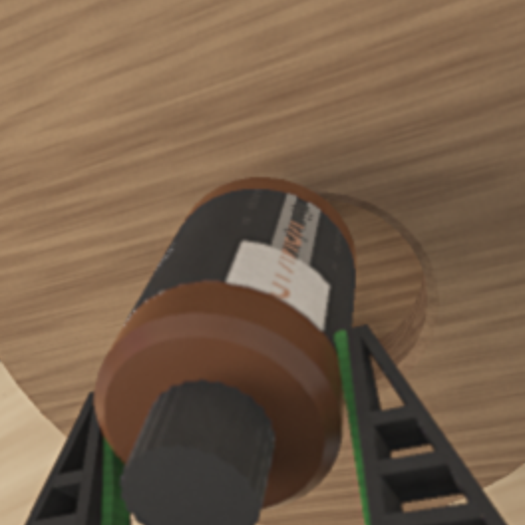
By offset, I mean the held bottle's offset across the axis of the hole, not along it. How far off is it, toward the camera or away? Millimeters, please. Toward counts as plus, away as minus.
+11 mm

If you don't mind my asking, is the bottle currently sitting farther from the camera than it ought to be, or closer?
closer

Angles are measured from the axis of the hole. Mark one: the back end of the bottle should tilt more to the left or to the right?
left

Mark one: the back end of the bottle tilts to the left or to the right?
right

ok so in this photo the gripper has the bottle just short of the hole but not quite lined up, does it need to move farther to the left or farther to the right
farther to the right

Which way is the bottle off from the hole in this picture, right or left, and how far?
Left, 12 mm

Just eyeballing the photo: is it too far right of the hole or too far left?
It's too far left.

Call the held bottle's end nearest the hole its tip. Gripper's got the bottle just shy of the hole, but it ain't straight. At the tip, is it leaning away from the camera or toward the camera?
Toward

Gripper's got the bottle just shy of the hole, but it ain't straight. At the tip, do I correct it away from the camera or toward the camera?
Away

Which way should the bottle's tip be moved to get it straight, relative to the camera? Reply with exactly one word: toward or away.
away
